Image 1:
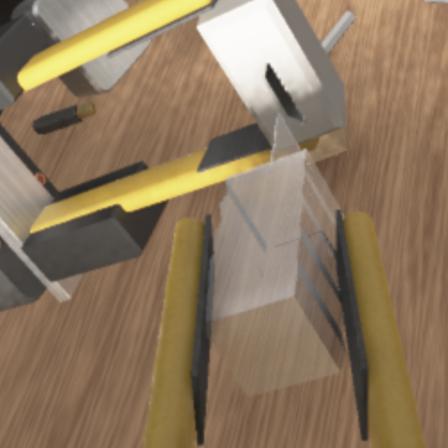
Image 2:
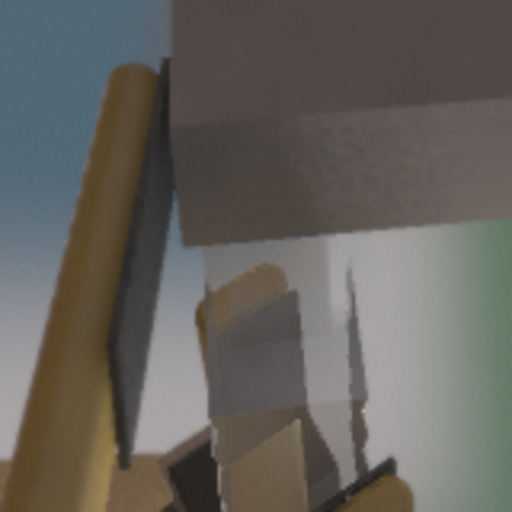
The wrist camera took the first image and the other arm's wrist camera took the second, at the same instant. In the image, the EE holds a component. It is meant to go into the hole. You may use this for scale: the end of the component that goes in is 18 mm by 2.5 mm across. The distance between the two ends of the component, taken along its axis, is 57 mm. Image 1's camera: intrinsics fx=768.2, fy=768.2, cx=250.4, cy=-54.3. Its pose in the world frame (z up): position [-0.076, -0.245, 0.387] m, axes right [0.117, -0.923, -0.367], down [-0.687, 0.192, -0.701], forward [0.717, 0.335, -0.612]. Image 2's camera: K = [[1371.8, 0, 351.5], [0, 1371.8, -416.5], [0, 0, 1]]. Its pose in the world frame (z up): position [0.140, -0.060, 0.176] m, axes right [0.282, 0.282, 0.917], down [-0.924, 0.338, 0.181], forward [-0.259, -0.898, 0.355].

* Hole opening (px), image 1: [281, 95]
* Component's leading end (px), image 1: [291, 143]
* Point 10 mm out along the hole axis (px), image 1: [279, 119]
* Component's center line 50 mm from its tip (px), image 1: [273, 315]
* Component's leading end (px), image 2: [275, 234]
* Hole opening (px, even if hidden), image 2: [323, 166]
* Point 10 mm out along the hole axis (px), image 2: [324, 220]
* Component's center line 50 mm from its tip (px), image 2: [292, 467]
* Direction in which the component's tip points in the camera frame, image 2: [-0.02, -0.87, -0.49]
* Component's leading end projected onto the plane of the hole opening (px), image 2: [271, 168]
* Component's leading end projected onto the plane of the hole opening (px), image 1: [293, 113]
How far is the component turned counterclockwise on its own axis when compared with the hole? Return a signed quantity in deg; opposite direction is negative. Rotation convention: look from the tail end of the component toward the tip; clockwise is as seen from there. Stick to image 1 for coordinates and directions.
-2
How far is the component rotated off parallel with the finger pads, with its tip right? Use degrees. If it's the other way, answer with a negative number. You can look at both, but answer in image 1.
6
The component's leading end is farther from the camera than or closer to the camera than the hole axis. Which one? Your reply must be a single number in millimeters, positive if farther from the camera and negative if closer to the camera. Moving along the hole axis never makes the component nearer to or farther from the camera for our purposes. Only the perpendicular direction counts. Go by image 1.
5.0
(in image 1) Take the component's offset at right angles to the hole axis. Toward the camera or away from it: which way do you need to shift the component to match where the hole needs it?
Toward
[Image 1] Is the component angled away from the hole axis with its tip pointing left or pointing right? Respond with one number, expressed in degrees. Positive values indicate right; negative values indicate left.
1
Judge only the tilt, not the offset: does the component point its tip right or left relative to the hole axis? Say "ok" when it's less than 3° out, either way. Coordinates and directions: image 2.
ok
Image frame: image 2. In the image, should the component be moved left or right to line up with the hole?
Right
